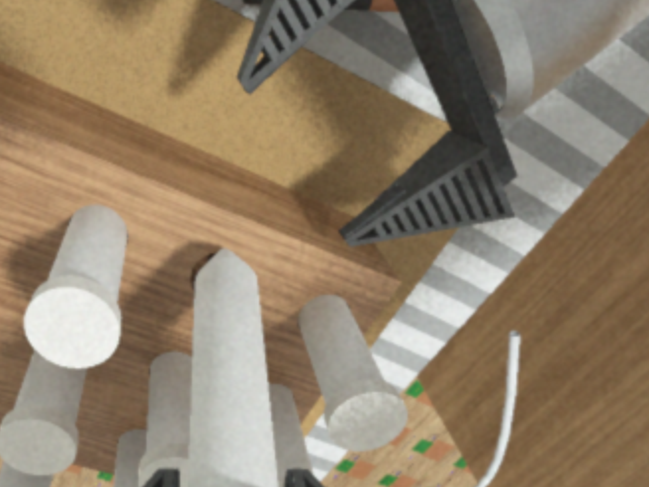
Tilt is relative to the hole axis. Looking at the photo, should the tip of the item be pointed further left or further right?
It should be pointed further left.
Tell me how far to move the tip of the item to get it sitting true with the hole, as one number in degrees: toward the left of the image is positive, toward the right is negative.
4°
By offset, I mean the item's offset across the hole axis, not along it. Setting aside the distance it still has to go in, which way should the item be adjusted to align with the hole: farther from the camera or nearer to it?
Farther
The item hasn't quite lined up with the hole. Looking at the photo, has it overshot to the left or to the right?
It has overshot to the right.
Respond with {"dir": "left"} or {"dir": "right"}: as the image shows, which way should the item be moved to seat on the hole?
{"dir": "left"}
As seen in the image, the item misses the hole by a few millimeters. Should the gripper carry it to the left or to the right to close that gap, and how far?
To the left, 3.9 mm
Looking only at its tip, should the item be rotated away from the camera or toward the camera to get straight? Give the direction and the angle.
Away from the camera, 7°
